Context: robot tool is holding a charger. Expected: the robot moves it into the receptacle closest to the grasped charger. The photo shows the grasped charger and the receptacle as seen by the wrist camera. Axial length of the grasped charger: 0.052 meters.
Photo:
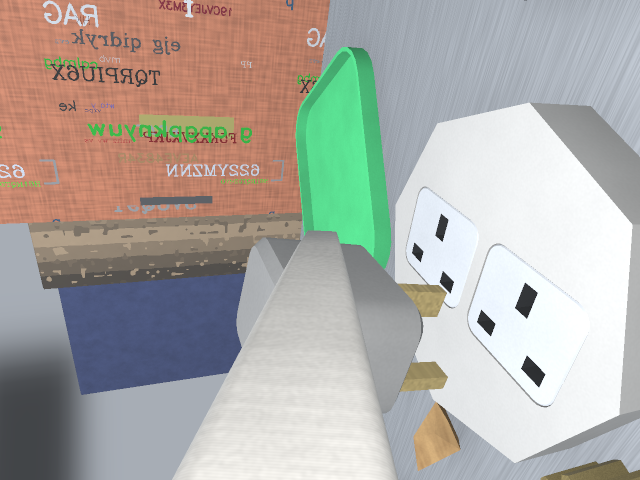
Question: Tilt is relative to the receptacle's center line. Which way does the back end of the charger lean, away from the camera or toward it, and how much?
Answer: Toward the camera, 7 degrees.

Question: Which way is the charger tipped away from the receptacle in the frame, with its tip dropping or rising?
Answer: dropping

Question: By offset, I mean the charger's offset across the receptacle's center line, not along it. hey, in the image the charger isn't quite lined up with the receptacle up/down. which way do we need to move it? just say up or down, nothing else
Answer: down

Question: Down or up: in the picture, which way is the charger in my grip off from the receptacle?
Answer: up

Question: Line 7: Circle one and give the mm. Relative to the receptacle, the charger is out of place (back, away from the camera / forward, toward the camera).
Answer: Back, away from the camera, 4.6 mm

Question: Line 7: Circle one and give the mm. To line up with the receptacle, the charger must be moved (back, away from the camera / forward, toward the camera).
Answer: Forward, toward the camera, 4.6 mm

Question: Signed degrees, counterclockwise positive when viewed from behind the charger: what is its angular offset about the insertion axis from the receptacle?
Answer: +3
